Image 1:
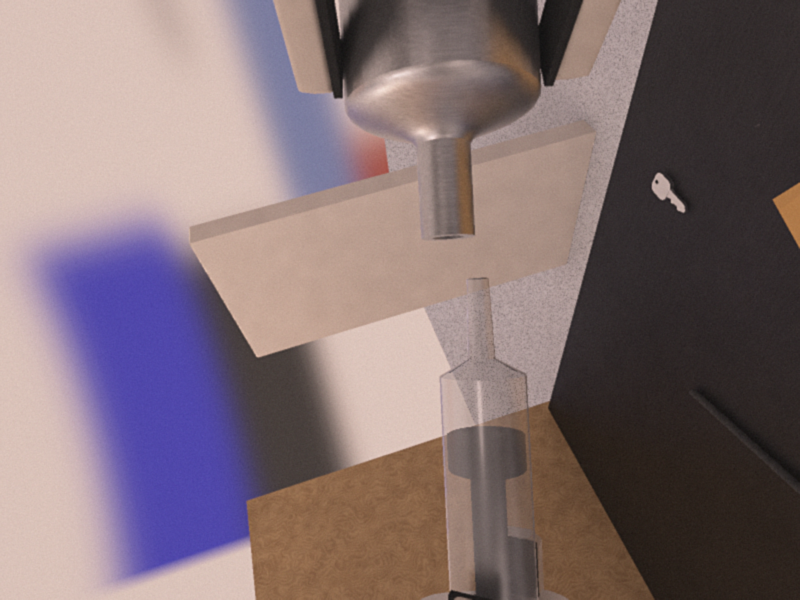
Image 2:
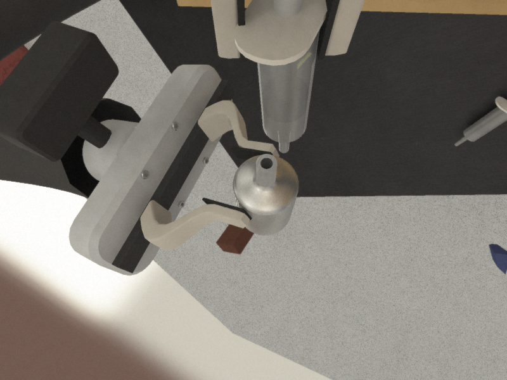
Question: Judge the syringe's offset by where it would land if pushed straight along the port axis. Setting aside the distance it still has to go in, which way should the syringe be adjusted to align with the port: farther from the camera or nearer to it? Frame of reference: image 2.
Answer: Nearer
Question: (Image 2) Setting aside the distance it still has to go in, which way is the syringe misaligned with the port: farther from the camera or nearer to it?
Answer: Farther
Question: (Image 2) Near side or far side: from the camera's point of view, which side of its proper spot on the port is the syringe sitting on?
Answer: Far side
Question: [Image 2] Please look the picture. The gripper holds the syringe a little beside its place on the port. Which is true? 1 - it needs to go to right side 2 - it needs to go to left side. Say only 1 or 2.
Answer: 2
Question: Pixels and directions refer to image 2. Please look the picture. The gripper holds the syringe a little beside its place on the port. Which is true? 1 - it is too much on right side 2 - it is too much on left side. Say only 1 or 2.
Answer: 1
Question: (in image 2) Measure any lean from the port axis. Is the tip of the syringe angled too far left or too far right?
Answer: Too far right
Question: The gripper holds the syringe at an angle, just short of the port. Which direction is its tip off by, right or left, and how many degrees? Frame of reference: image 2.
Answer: Right, 3 degrees
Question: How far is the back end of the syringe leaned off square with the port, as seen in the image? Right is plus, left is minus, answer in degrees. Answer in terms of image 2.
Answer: -3°
